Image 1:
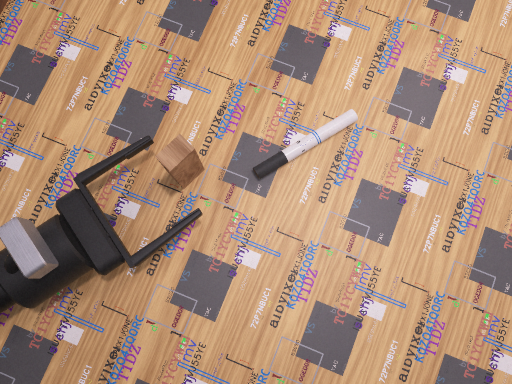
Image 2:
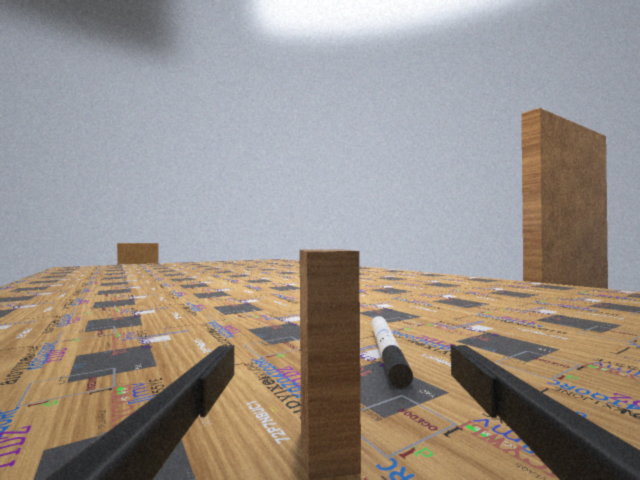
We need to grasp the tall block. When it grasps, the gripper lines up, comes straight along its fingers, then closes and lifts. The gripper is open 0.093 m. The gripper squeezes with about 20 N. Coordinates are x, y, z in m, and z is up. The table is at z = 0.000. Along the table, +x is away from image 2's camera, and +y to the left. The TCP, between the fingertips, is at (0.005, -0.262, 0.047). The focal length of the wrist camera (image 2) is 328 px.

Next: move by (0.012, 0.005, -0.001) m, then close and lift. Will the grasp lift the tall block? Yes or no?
Yes

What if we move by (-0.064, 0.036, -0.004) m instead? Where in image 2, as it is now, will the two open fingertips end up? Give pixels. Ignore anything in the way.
(12, 476) and (405, 478)

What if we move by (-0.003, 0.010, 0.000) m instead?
(208, 362) and (428, 362)

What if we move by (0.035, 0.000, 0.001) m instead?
(251, 334) and (424, 333)
